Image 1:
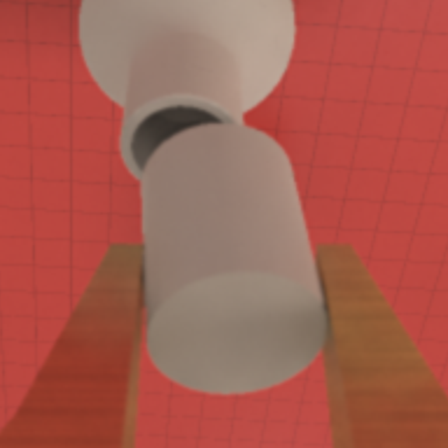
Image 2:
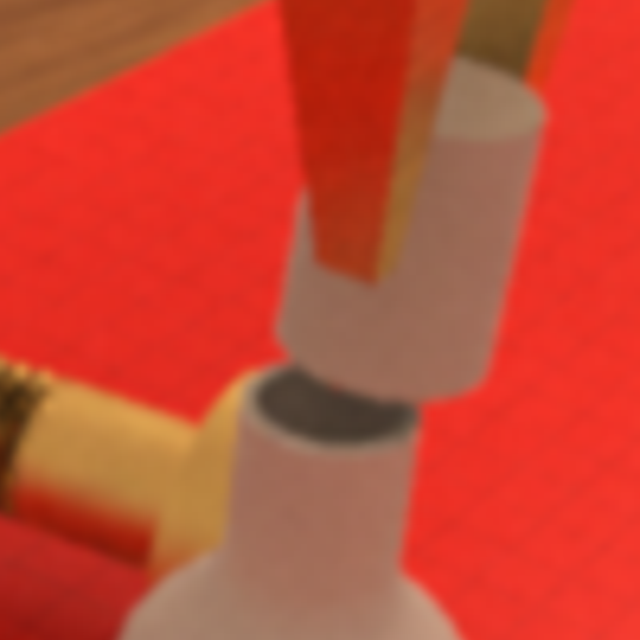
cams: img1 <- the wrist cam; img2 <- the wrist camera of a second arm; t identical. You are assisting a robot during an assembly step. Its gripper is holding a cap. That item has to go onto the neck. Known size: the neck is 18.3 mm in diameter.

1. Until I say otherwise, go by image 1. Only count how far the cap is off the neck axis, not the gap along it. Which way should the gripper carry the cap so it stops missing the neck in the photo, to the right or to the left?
It should carry it to the left.

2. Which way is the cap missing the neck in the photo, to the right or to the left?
It's missing it to the right.

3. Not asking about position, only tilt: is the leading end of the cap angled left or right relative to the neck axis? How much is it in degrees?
5° left

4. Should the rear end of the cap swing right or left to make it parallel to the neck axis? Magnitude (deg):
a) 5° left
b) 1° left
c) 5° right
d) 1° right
a

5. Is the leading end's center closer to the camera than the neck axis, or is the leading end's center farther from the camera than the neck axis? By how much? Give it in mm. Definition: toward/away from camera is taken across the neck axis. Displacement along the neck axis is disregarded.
2.4 mm farther

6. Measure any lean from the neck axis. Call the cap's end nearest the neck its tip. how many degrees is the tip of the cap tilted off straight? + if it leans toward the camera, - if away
+2°

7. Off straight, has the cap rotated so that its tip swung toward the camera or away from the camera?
Toward the camera
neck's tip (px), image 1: (182,147)
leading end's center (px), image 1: (216,182)
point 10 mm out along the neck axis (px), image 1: (180,191)
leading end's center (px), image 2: (382,349)
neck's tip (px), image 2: (331,404)
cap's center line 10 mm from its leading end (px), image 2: (400,260)
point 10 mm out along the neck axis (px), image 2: (342,317)
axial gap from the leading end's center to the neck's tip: 4.9 mm
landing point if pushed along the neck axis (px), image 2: (376,391)
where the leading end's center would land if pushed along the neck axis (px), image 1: (216,161)

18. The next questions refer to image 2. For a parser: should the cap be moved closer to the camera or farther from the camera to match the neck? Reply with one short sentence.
It should be moved closer to the camera.

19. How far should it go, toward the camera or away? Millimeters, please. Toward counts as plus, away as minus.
+3.6 mm

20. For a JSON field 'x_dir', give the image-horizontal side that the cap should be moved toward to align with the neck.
left

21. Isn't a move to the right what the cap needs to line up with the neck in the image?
No
